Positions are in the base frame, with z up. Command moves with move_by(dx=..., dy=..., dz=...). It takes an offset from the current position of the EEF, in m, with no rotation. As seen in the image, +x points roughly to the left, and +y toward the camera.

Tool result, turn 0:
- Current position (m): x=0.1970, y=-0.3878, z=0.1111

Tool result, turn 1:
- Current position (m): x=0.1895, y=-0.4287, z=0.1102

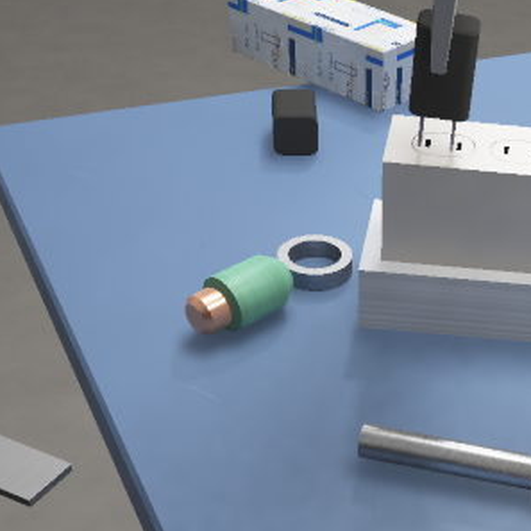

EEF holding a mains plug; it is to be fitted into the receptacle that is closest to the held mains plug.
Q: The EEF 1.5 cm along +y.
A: move_by(dx=0.0000, dy=0.0150, dz=0.0000)
